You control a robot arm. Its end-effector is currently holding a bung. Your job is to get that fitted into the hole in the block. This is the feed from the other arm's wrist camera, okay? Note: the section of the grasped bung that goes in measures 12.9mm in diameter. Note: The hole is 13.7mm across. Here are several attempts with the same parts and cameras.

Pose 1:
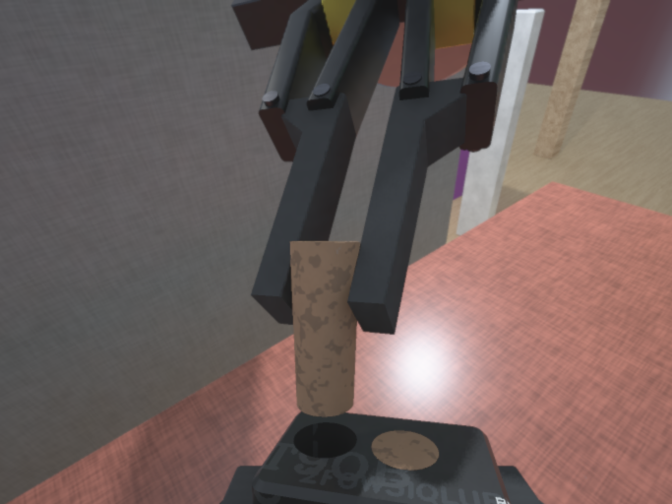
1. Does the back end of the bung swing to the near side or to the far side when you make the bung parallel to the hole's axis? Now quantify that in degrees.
0°
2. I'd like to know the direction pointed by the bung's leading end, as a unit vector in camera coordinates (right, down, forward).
[-0.01, 0.99, 0.17]

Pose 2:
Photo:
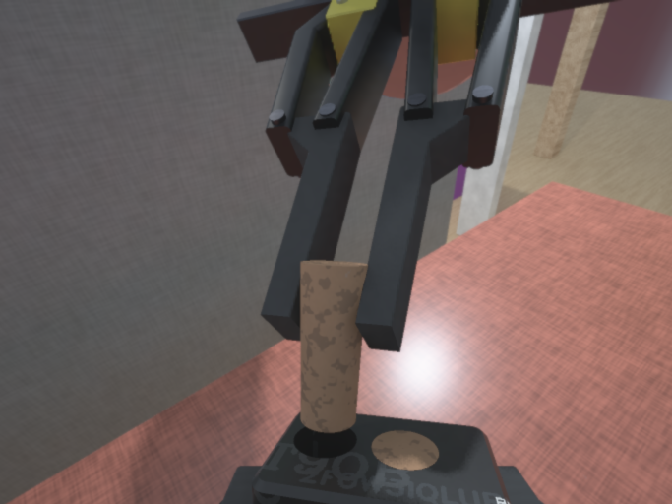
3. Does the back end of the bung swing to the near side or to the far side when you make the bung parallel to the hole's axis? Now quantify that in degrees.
0°
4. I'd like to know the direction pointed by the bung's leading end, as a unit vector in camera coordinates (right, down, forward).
[-0.04, 0.99, 0.17]

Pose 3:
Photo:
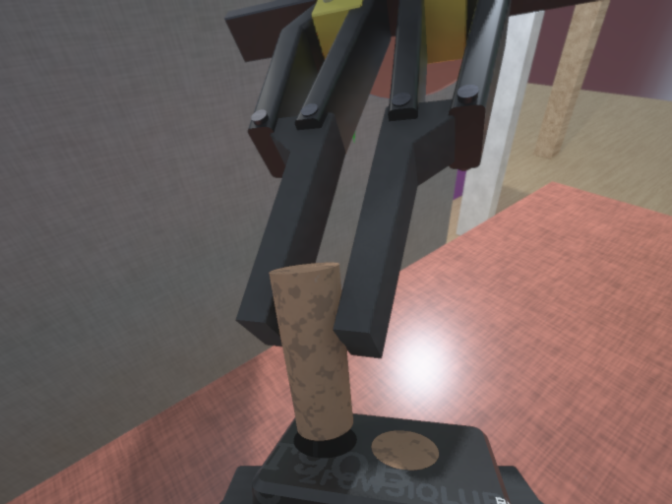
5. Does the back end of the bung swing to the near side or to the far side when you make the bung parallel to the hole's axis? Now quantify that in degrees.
Far side, 2°
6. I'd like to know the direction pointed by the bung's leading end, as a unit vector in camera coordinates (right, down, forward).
[0.11, 0.97, 0.21]

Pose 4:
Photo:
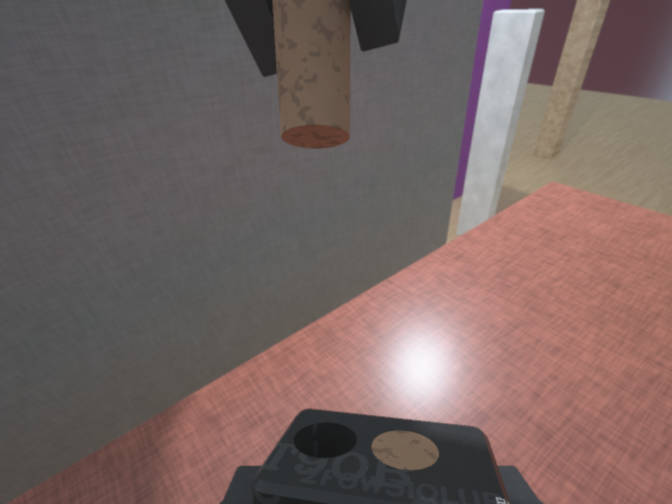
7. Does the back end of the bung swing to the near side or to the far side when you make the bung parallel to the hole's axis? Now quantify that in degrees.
Near side, 4°
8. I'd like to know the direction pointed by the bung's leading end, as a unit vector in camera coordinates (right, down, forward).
[0.02, 0.99, 0.10]
